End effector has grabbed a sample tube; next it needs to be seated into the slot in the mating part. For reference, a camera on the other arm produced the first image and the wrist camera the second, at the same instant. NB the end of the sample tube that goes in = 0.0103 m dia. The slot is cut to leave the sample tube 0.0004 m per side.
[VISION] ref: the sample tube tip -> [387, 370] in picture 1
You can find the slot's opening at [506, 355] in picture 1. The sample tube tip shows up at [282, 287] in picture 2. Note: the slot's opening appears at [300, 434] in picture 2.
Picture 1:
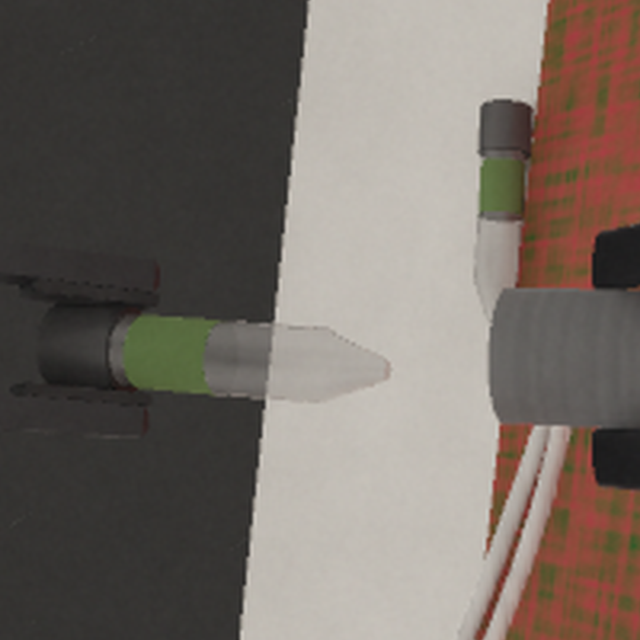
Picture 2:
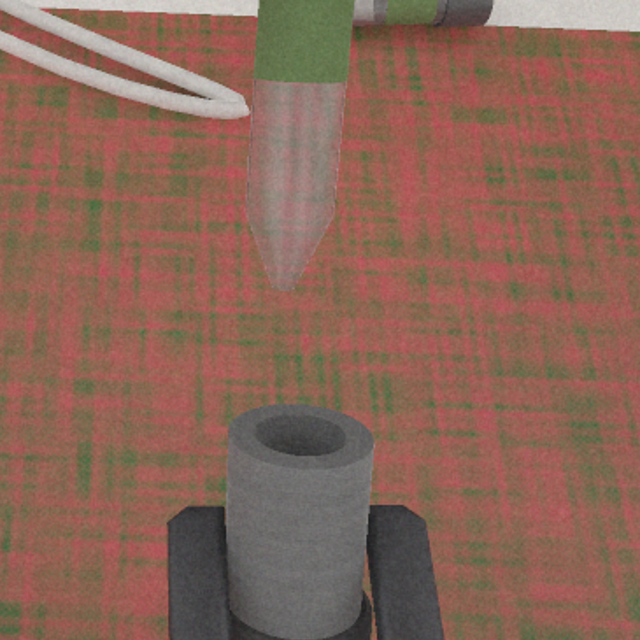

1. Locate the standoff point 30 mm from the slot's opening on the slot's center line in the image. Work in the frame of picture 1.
[290, 348]
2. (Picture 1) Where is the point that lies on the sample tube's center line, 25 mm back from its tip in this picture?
[220, 357]
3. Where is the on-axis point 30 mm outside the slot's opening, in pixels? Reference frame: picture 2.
[313, 194]
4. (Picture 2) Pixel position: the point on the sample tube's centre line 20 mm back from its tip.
[296, 121]
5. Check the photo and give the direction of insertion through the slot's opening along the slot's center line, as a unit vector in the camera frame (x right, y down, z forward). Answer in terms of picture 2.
[0.02, 0.95, 0.31]
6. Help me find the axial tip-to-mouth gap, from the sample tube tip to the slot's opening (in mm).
17.6
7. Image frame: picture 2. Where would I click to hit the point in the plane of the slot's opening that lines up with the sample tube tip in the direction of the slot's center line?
[276, 419]
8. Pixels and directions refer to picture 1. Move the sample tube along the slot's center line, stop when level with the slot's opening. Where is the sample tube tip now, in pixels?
[514, 375]
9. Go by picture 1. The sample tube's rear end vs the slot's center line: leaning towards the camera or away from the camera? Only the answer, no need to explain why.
away
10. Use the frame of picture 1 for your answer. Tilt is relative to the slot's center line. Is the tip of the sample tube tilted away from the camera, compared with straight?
No
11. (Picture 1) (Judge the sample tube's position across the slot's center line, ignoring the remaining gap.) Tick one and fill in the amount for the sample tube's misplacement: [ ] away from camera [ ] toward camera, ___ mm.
Away from camera, 4.0 mm
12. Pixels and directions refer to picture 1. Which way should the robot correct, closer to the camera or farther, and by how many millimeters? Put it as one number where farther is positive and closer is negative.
-4.0 mm
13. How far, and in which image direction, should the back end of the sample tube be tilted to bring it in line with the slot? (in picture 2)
2° to the left
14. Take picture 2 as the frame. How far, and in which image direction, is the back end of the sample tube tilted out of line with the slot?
2° to the right
